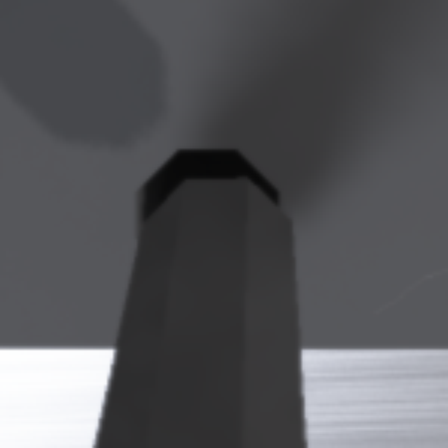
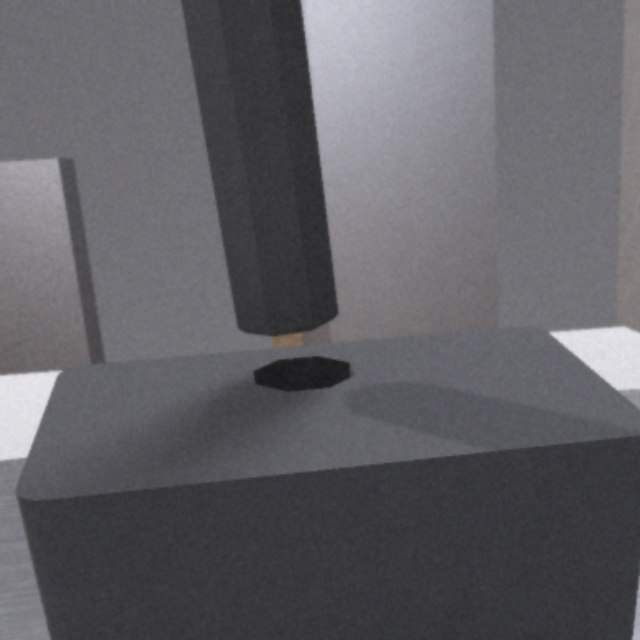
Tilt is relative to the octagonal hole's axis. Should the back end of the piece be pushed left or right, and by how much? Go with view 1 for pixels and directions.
Left, 4°
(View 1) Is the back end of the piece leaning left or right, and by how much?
Right, 4°
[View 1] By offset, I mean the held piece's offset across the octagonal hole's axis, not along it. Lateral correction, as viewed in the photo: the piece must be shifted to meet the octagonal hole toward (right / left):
Left
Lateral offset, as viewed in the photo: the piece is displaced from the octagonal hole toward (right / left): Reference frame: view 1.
Right
